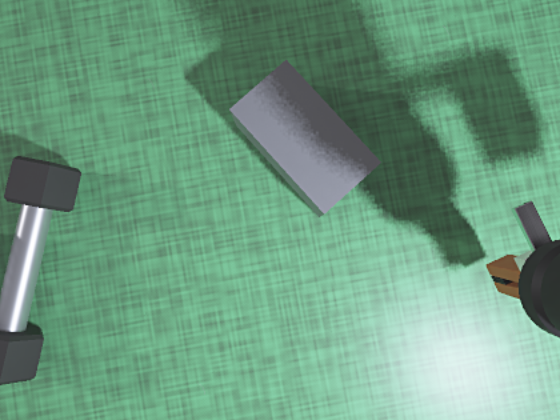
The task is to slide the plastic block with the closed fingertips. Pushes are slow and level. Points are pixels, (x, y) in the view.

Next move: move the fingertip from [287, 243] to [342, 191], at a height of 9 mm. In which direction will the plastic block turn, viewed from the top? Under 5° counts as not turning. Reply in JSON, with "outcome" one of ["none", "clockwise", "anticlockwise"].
{"outcome": "anticlockwise"}
